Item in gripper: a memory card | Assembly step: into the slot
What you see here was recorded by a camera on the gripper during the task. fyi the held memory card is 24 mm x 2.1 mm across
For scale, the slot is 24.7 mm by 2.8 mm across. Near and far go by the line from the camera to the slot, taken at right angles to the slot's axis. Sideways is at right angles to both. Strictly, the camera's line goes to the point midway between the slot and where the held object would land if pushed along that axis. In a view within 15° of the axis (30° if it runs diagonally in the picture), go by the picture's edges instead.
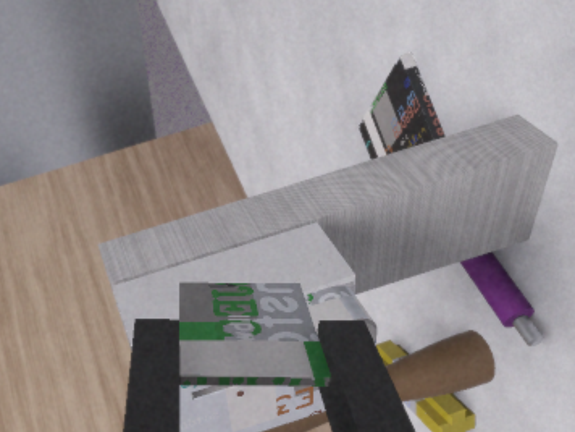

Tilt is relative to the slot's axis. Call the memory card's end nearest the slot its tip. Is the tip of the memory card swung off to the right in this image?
Yes.
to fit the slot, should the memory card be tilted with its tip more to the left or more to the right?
left
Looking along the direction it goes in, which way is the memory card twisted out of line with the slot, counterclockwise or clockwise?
It's twisted 12° clockwise out of line.
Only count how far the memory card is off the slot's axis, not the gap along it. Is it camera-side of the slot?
Yes.
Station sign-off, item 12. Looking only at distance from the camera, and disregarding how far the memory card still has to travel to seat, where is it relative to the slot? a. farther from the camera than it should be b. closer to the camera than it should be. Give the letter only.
b
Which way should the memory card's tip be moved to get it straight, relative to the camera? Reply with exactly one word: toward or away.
toward
